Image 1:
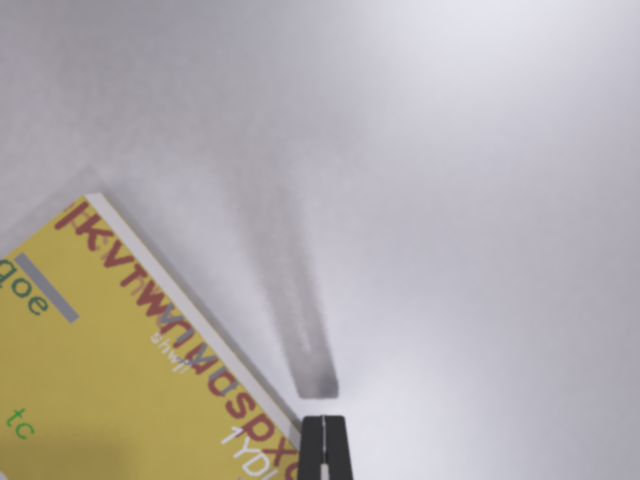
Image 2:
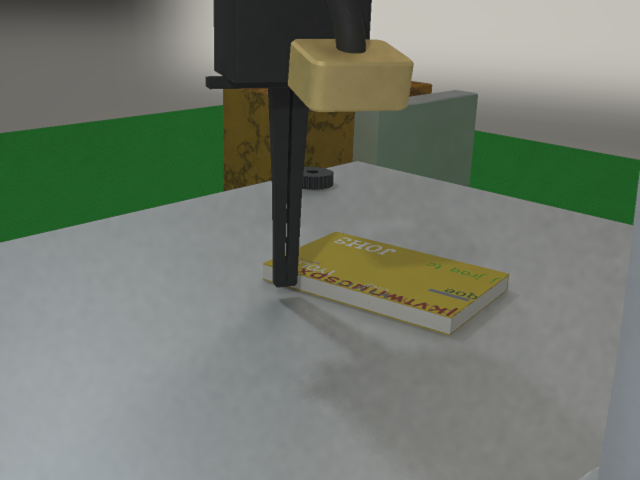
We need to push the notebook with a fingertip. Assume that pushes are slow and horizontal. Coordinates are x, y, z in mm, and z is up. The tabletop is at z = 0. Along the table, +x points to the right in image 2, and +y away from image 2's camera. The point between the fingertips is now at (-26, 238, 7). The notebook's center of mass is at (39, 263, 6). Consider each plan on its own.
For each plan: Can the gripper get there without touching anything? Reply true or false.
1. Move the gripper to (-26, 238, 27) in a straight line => true
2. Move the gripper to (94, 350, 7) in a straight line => false
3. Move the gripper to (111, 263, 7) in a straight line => false
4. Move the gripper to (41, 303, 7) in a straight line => false
